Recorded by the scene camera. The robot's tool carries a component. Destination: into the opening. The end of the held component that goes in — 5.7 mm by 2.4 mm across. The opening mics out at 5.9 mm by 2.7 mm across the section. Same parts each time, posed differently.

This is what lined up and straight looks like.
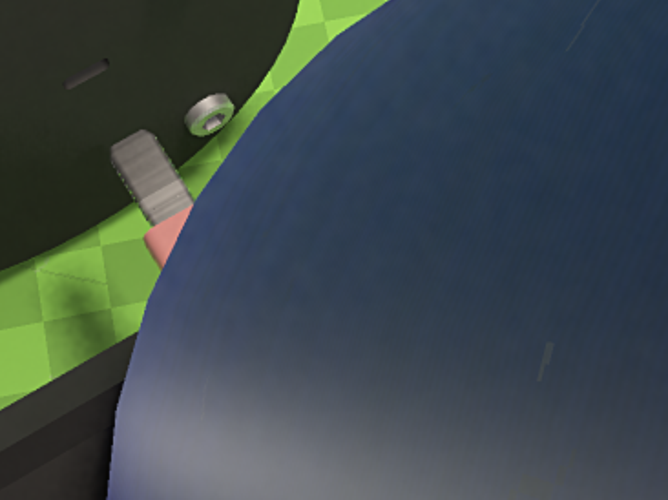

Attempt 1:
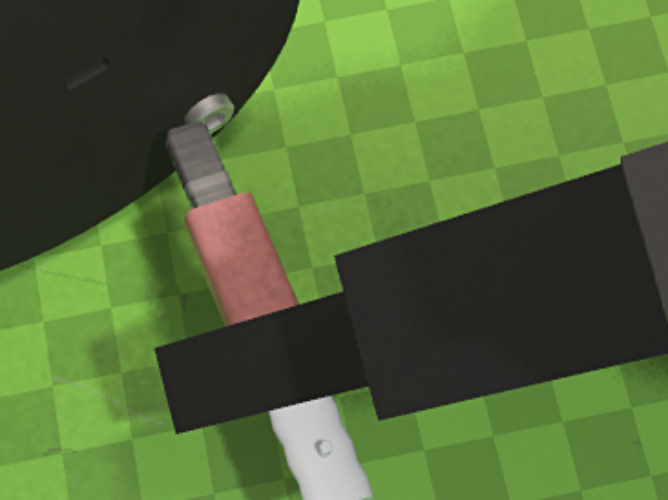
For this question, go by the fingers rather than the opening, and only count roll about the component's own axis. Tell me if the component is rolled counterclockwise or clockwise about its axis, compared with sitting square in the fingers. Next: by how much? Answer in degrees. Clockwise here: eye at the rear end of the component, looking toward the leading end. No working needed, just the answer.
31° counterclockwise
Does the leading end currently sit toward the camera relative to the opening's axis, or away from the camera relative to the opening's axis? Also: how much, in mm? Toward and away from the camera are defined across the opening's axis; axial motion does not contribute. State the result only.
21 mm away
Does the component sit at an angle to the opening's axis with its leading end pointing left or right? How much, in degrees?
9° right
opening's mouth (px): (86, 74)
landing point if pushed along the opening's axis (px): (172, 111)
